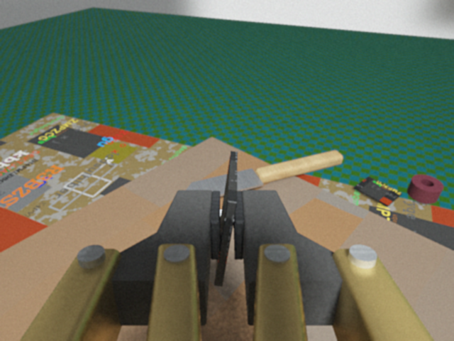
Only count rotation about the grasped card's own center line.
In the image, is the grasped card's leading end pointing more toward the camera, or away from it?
Away

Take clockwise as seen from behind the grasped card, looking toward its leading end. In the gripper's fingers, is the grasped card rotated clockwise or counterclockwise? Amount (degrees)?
Clockwise, 8°

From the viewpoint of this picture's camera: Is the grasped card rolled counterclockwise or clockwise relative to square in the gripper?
Clockwise

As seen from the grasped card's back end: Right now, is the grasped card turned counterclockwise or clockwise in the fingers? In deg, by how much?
Clockwise, 8°

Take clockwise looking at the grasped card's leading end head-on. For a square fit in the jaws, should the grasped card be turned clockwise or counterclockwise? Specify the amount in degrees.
Clockwise, 8°
